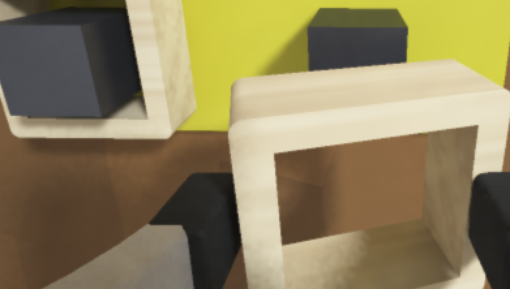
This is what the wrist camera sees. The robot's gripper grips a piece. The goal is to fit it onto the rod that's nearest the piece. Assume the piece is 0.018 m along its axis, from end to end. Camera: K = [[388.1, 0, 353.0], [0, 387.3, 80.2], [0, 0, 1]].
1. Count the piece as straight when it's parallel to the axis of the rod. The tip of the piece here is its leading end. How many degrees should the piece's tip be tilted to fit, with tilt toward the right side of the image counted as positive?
16.3°
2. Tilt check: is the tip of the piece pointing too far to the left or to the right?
left
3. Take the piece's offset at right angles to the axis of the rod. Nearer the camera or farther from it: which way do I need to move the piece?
Nearer the camera.
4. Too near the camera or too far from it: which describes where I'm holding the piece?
Too far from it.
